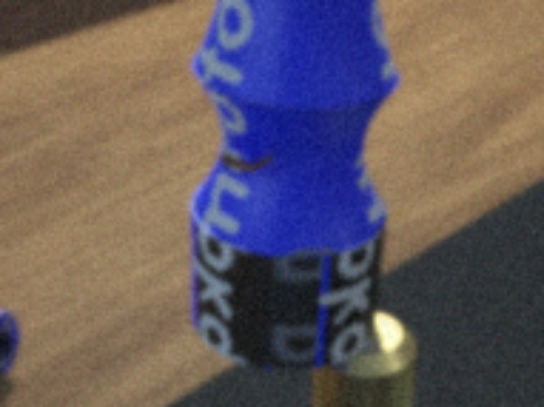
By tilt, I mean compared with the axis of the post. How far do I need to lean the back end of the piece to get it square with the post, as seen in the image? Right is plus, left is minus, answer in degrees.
-2°
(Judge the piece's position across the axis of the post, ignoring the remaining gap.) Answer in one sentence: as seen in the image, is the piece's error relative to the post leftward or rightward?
Its error is leftward.
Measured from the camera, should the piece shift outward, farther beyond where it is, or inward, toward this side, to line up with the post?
Inward
